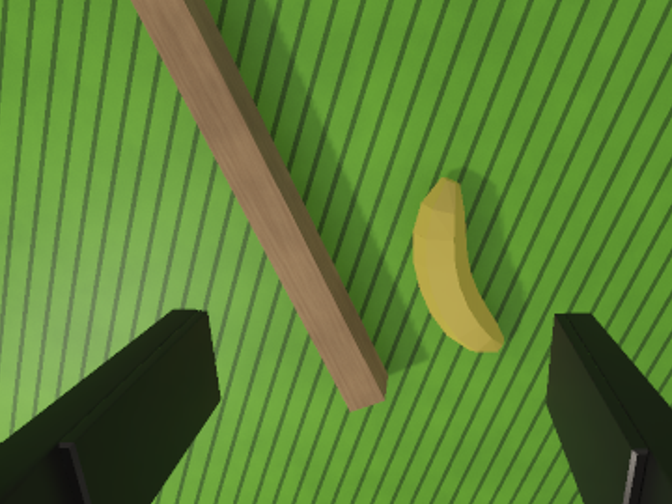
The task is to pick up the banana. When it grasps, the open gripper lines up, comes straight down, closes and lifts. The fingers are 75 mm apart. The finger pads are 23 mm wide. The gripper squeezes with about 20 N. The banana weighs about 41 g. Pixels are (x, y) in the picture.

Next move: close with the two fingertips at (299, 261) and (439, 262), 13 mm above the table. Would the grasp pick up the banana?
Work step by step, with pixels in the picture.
Way in: a finger hits the banana at (440, 290).
Answer: No.
